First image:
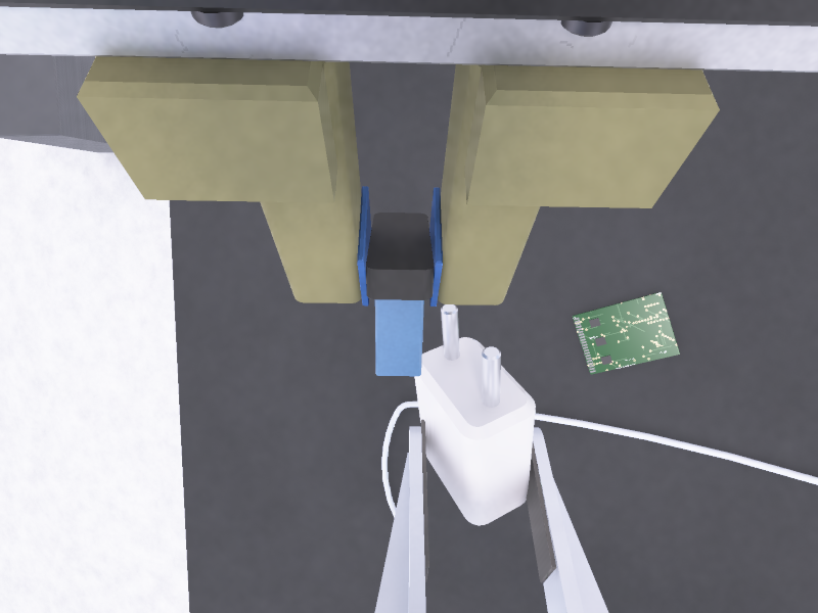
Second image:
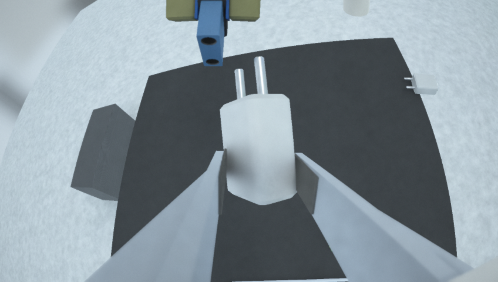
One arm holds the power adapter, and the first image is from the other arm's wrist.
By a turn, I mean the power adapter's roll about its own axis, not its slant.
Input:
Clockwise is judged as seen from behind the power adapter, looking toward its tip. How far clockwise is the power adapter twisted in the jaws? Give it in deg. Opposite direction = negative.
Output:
26
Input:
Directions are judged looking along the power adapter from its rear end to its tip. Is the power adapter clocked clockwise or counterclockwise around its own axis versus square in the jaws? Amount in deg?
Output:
clockwise, 26 degrees
